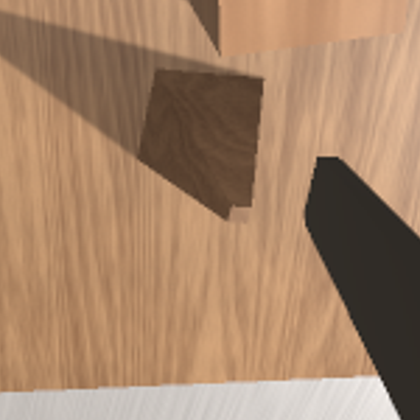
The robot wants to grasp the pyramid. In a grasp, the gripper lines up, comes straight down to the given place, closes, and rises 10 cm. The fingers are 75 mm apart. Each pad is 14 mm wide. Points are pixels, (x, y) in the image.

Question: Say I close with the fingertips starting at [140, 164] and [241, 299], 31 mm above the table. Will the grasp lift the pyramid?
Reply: No.
